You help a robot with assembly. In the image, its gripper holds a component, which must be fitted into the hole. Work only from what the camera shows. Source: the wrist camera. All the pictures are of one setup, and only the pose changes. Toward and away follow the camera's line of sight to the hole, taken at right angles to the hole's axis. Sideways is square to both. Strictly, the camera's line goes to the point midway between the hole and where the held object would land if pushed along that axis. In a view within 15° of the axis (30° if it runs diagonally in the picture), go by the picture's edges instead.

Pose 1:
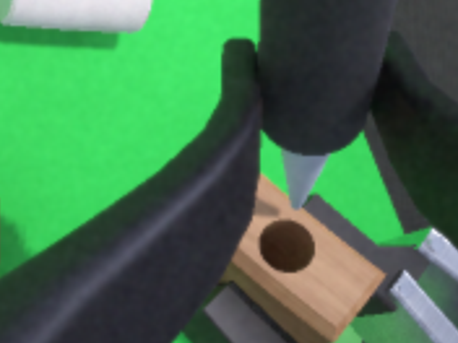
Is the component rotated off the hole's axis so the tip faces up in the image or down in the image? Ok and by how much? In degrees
4.4° down

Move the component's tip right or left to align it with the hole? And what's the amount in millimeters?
0 mm

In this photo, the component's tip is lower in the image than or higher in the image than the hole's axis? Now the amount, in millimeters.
7 mm higher

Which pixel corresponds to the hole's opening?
(287, 246)

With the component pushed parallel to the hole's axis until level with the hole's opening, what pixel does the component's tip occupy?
(284, 215)

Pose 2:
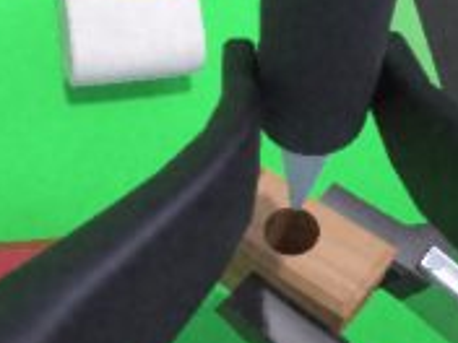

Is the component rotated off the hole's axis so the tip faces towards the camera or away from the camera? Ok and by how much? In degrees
0.0°

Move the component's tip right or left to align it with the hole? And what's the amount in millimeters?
0 mm

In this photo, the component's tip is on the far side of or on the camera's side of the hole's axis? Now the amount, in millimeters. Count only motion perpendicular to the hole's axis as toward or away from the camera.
0 mm

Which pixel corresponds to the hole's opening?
(291, 231)

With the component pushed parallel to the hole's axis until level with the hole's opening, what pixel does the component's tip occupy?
(291, 231)

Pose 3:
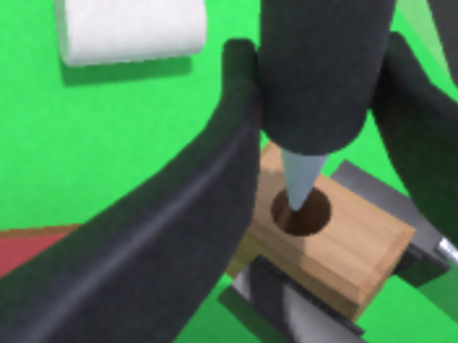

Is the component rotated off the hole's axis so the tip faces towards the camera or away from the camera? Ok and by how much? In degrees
0.0°

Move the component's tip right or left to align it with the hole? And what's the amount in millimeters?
1 mm right

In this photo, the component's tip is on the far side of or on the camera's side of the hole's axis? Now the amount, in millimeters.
1 mm to the far side

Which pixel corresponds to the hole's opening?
(301, 210)

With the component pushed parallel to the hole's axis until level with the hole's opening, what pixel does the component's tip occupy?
(295, 207)

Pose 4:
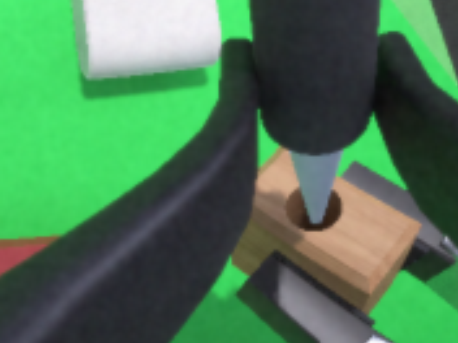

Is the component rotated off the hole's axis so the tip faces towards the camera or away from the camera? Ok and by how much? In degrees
2.7° towards

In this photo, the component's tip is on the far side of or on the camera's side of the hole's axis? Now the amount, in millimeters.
7 mm to the camera's side

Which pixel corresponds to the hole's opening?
(314, 207)

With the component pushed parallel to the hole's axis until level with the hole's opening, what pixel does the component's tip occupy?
(312, 237)

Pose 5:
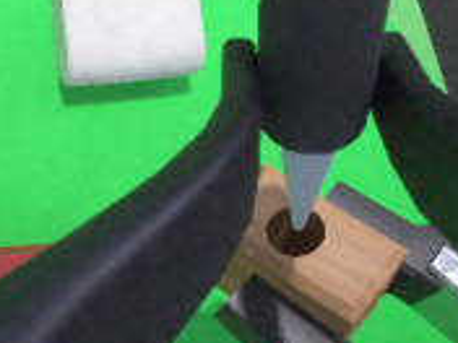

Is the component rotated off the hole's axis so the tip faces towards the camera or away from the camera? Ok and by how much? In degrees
5.0° towards

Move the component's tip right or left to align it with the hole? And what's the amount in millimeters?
0 mm

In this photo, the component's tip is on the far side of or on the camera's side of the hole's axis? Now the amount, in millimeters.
2 mm to the camera's side

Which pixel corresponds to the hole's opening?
(295, 230)

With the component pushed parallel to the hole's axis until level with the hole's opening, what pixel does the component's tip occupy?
(296, 237)

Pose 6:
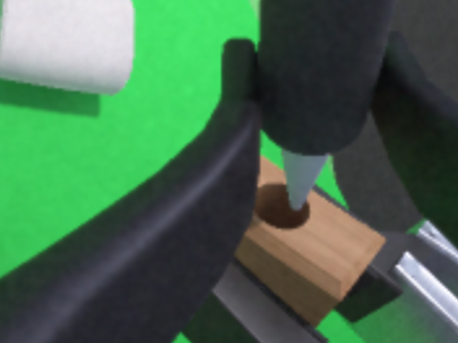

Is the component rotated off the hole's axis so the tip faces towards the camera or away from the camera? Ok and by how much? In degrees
18.9° away

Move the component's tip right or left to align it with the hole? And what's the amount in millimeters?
2 mm left

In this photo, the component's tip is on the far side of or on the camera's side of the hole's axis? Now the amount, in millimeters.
2 mm to the far side

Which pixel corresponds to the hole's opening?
(281, 205)

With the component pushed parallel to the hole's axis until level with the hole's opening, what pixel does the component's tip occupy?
(295, 206)

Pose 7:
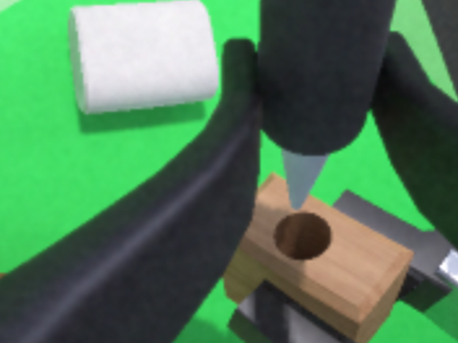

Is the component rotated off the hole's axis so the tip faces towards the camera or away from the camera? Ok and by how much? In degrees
4.4° away

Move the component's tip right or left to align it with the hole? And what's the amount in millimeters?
2 mm right

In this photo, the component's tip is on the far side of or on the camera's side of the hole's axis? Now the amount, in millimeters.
2 mm to the far side

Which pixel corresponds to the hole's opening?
(302, 235)

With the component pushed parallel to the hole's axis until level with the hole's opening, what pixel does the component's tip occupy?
(295, 228)

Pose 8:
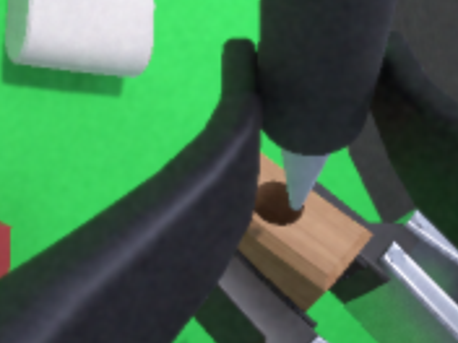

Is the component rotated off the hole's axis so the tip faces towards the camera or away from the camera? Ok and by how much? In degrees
14.1° away

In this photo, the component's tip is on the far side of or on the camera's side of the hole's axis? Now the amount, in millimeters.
8 mm to the camera's side

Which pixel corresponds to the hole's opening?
(277, 203)

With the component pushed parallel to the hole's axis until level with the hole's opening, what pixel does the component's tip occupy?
(275, 234)
